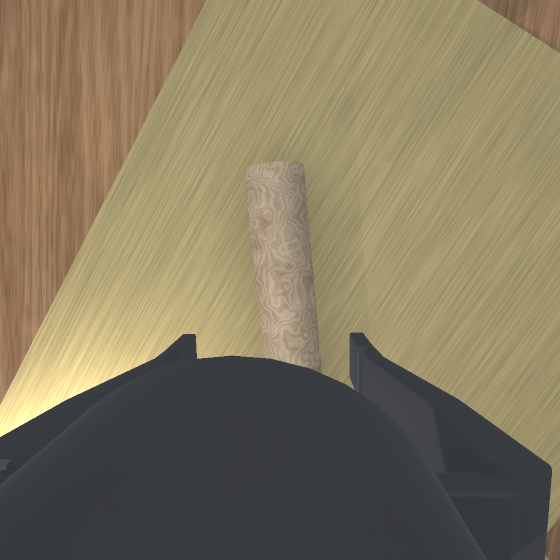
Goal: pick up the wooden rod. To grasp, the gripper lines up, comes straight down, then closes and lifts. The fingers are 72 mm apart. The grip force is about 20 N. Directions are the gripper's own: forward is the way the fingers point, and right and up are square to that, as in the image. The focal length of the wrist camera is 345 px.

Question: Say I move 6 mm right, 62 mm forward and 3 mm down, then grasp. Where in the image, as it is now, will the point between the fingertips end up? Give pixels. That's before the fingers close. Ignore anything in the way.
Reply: [287, 328]

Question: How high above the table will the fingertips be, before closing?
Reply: 31 mm

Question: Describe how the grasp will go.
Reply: It slips out of the fingers as they lift.

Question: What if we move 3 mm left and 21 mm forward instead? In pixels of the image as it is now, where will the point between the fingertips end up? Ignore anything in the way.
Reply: [269, 342]

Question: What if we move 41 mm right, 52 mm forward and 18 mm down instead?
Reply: [342, 355]
